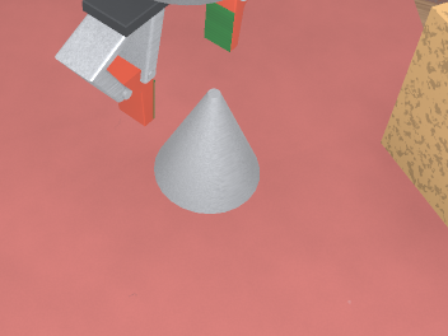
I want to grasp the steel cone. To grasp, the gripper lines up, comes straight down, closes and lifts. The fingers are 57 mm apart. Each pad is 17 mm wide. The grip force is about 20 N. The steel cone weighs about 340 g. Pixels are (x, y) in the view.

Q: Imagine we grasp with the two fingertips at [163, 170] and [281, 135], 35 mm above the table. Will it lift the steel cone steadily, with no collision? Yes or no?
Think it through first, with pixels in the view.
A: Way in: clear.
The fingers overlap it by 7 mm from their tips.
They meet a corner or a slope.
That's too steep for friction to hold.
Answer: No
